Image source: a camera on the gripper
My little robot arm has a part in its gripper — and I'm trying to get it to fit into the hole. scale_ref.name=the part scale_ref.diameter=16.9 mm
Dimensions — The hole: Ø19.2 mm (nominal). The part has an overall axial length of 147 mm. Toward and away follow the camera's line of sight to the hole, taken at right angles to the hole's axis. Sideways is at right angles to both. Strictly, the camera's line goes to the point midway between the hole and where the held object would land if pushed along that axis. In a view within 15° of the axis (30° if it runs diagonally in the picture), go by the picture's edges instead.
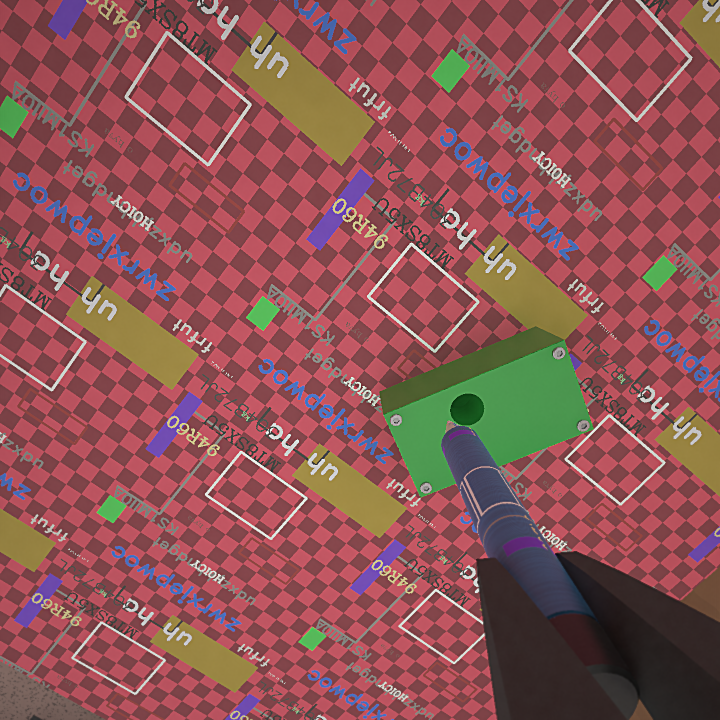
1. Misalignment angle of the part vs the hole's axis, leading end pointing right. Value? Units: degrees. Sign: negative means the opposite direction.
0
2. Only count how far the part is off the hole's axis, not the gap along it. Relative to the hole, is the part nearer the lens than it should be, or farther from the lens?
Nearer
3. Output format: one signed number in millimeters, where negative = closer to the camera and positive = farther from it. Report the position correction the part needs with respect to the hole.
14.1
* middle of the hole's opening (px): [467, 409]
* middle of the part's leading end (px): [448, 422]
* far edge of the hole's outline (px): [475, 423]
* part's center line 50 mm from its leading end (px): [474, 469]
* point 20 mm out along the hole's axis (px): [476, 422]
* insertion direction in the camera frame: [-0.02, -0.25, 0.97]
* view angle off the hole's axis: 24°
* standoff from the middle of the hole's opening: 33.9 mm
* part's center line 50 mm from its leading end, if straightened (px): [473, 469]
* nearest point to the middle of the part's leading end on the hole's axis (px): [483, 433]
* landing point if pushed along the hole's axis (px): [436, 399]
